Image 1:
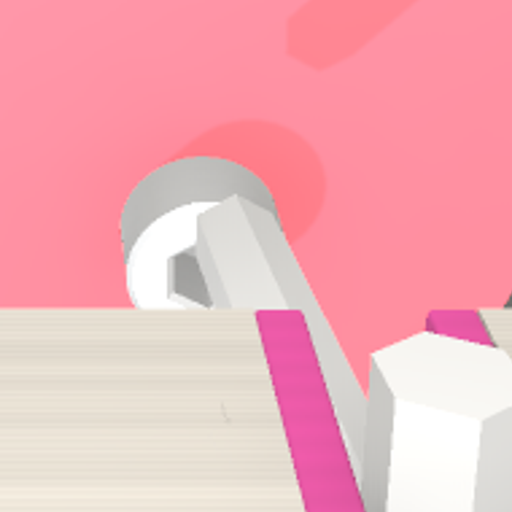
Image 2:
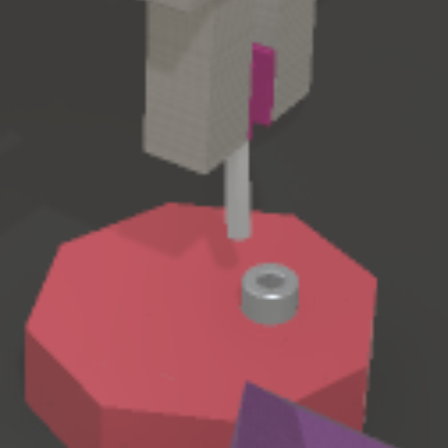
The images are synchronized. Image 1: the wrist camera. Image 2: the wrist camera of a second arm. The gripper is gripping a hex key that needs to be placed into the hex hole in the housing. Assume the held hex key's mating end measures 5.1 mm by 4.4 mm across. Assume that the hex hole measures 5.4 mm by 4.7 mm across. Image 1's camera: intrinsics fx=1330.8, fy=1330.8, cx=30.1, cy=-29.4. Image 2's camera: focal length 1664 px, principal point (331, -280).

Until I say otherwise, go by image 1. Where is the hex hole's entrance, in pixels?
(210, 277)
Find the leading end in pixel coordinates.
(232, 231)
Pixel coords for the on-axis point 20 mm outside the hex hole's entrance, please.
(259, 503)
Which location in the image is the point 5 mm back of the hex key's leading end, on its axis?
(250, 273)
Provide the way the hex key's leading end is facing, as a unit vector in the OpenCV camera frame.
[-0.05, -0.27, 0.96]
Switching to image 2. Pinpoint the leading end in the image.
(238, 235)
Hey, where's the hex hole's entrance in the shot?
(270, 279)
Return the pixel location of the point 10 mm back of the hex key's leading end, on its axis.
(237, 186)
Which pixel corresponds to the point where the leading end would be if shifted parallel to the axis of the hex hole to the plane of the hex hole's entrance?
(237, 265)
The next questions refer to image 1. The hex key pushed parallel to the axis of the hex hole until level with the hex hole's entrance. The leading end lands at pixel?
(218, 174)
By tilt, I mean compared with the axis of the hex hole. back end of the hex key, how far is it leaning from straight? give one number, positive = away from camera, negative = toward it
-5.1°
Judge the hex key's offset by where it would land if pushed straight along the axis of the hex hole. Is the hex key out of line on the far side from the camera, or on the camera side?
On the camera side, 7.4 mm.
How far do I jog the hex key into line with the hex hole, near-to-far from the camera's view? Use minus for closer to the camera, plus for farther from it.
+7.4 mm
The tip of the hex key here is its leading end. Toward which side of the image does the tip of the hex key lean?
Left
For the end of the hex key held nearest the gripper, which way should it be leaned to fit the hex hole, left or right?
left
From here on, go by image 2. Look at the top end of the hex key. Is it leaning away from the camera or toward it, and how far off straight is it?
Away from the camera, 5.5 degrees
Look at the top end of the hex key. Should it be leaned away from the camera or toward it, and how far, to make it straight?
Toward the camera, 5.5 degrees
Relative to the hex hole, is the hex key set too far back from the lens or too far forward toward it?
Too far back from the lens, 4.0 mm.
